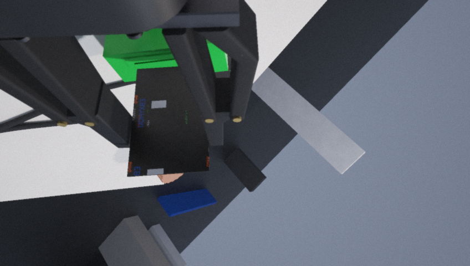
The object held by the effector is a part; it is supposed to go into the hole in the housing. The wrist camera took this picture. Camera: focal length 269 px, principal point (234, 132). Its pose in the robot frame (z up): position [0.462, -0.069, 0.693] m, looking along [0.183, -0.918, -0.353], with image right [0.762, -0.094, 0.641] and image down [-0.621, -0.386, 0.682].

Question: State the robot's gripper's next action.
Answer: Turn the part 4 deg counterclockwise, as seen from its tail end. Shift the part 3 mm left and 1 mm away from the camera. Then push it straight in.
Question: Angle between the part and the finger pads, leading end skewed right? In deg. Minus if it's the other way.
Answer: -3
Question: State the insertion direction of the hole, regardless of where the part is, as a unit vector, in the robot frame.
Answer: [0.59, 0.00, -0.80]
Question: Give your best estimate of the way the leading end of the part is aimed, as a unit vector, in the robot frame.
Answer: [0.59, 0.00, -0.81]
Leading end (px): (171, 66)
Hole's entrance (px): (167, 59)
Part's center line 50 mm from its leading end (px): (169, 124)
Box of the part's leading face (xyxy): [138, 64, 204, 69]
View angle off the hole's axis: 52 deg
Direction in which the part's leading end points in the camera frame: [-0.07, -0.92, 0.40]
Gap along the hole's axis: 7 mm
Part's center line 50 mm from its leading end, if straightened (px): (169, 124)
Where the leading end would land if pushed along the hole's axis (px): (172, 59)
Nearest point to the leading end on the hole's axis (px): (167, 67)
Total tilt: 0 deg
